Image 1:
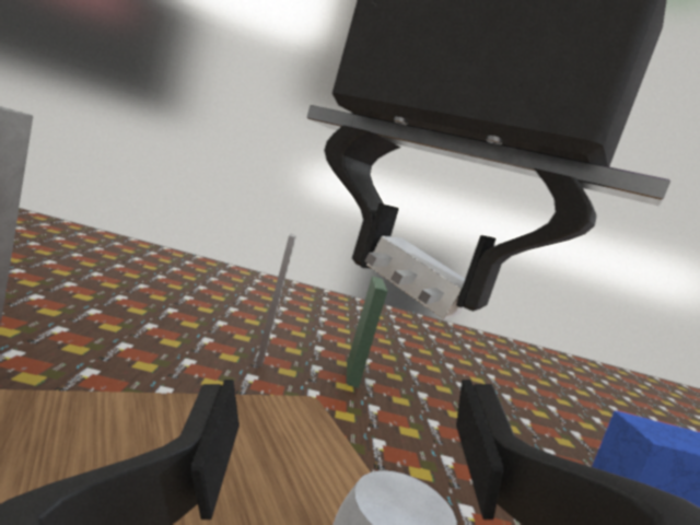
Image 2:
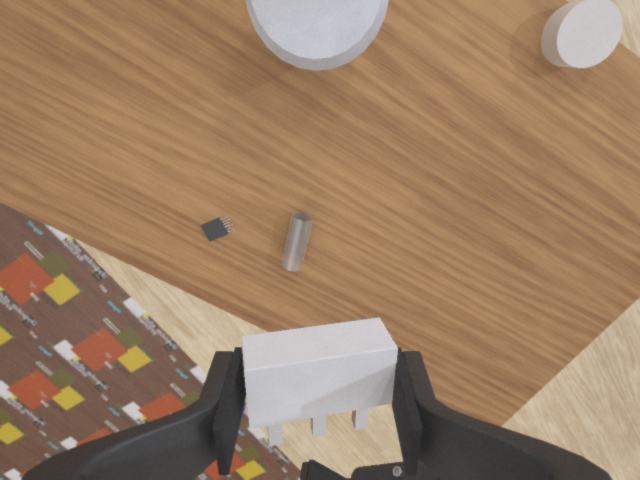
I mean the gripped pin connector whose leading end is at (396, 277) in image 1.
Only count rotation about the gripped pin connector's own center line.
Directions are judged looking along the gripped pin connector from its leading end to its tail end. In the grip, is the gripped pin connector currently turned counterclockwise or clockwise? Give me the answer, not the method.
Clockwise

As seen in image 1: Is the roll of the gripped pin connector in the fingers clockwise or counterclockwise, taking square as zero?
Clockwise
